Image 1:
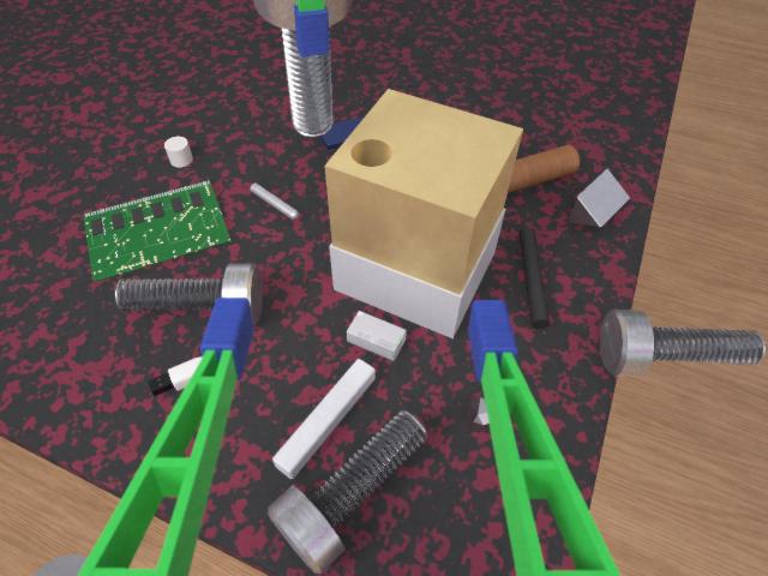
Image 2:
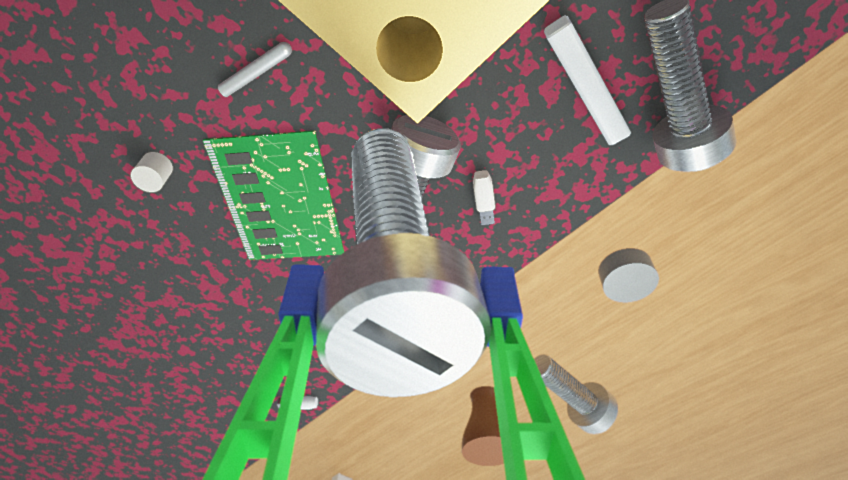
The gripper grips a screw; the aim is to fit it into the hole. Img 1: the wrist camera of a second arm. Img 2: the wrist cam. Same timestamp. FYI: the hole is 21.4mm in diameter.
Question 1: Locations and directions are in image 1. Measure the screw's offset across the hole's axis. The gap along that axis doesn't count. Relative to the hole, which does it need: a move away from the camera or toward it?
toward

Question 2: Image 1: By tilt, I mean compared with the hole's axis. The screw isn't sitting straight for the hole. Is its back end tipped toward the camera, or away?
Toward

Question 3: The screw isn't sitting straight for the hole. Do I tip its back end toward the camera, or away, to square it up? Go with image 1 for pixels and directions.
Away

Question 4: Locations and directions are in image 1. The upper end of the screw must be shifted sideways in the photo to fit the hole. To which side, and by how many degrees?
Left, 2°

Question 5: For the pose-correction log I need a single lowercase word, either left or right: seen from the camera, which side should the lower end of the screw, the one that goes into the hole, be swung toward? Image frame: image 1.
right

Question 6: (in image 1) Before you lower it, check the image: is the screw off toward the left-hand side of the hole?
Yes
